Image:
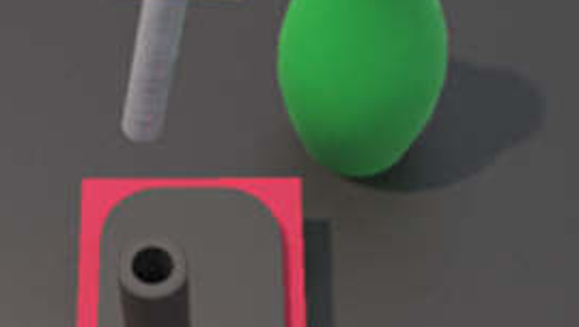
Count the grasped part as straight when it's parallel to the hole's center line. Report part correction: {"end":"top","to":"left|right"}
{"end":"top","to":"left"}
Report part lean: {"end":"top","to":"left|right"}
{"end":"top","to":"right"}
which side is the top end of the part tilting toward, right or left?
right
